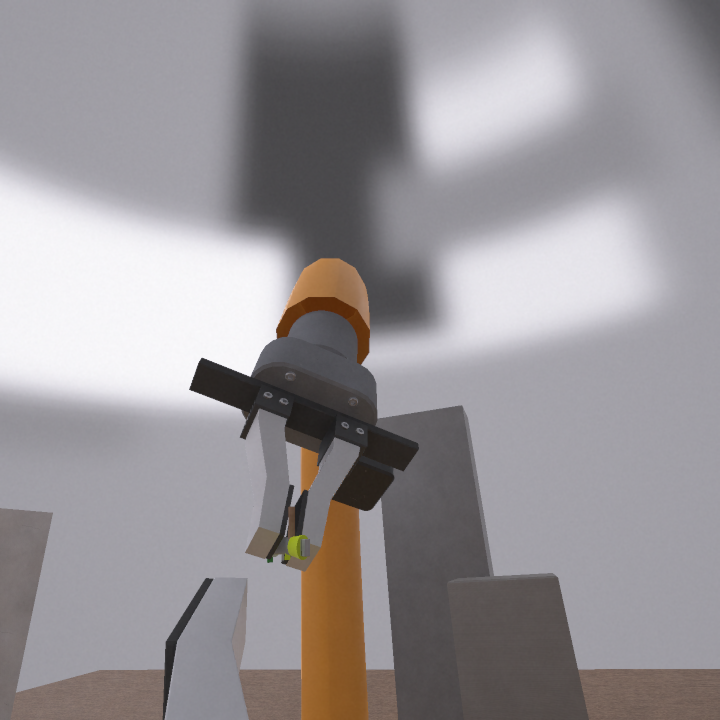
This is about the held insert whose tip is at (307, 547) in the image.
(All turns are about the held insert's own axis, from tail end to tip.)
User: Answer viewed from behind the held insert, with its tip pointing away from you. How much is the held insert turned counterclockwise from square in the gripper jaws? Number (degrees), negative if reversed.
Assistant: -19
